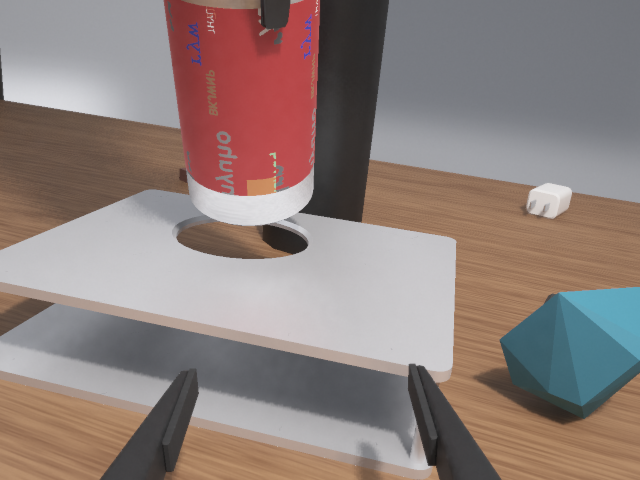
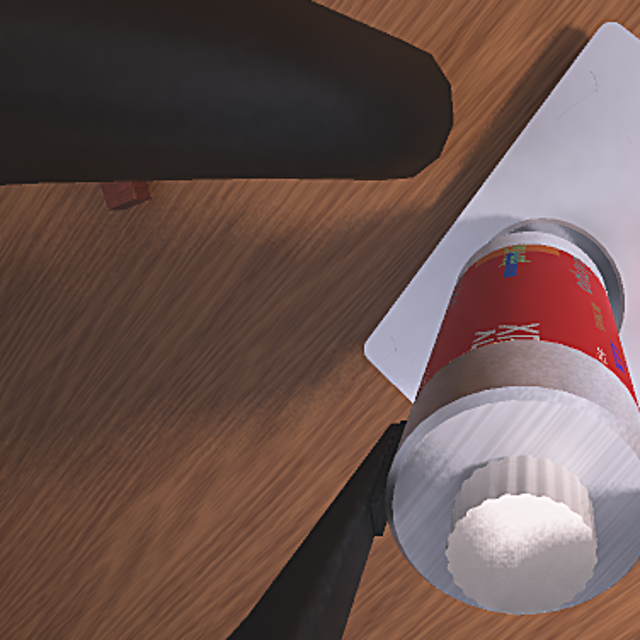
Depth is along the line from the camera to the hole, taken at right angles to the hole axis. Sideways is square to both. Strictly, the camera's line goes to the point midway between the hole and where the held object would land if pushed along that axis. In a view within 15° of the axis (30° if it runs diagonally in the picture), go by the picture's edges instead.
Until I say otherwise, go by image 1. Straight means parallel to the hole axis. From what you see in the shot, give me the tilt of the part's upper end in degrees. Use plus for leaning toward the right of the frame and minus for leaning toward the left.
-5.3°

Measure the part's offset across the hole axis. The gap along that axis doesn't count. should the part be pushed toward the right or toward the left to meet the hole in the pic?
toward the left

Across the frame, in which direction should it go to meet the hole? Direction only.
left

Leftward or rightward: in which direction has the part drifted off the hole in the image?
Rightward

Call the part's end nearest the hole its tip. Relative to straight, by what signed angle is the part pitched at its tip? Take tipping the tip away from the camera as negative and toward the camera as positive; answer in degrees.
-20.9°

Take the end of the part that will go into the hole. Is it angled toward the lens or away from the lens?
Away from the lens

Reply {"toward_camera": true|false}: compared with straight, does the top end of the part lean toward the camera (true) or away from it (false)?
{"toward_camera": true}
